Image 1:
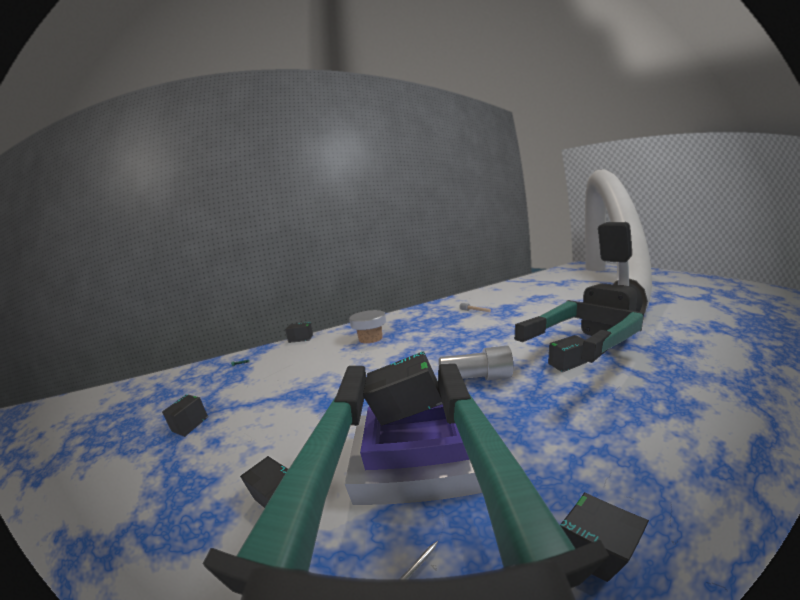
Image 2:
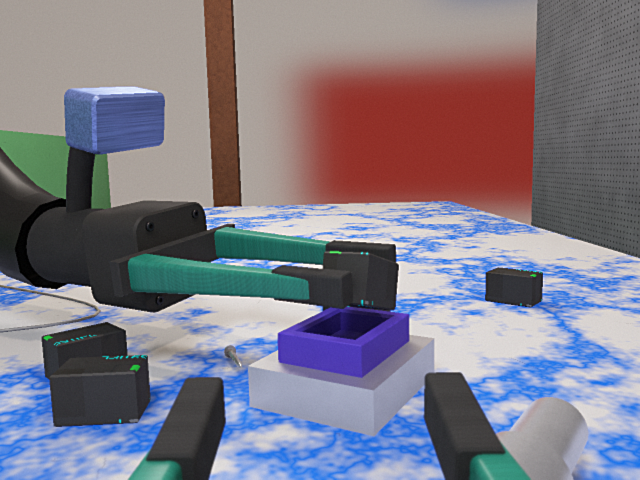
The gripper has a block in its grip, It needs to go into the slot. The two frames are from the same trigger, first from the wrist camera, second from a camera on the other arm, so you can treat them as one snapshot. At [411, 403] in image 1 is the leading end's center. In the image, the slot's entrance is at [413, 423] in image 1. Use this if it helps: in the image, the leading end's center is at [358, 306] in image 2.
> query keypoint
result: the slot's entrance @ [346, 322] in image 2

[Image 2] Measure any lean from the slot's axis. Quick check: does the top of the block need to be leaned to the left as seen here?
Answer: Yes.

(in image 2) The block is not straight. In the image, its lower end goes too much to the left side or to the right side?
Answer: left

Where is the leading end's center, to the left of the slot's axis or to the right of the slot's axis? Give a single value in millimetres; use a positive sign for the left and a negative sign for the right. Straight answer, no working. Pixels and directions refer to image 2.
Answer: -5.5

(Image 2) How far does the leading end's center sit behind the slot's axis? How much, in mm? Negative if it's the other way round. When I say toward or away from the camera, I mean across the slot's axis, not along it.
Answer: -3.0

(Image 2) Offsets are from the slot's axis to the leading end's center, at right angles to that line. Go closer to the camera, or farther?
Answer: Farther.

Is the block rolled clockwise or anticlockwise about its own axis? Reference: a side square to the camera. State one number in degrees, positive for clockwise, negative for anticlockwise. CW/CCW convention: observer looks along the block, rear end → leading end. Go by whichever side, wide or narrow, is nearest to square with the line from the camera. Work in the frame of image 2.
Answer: 26

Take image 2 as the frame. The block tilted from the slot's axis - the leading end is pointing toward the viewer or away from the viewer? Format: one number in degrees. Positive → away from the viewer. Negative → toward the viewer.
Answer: -16

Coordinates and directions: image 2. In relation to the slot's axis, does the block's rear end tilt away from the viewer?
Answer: yes
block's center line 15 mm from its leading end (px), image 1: [399, 382]
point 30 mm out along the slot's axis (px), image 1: [406, 374]
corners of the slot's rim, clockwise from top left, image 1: [378, 411], [446, 404], [453, 434], [374, 442]
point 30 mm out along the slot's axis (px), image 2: [345, 256]
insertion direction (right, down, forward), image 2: [0.02, 0.99, 0.14]
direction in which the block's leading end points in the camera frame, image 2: [-0.10, 0.99, -0.14]
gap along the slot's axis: 8.2 mm
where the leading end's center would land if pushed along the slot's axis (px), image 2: [358, 324]
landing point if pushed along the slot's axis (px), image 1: [412, 416]

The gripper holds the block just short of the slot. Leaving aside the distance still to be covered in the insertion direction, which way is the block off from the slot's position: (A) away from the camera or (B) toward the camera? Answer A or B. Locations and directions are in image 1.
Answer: A
